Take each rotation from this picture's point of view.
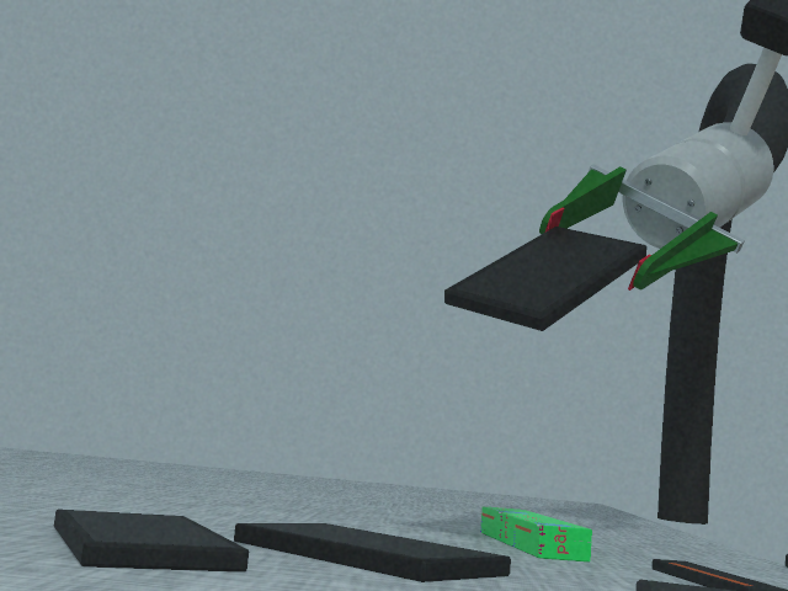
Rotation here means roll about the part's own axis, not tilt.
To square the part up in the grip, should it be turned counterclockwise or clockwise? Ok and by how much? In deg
clockwise, 17°

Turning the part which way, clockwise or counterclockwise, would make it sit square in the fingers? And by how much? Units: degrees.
clockwise, 17°
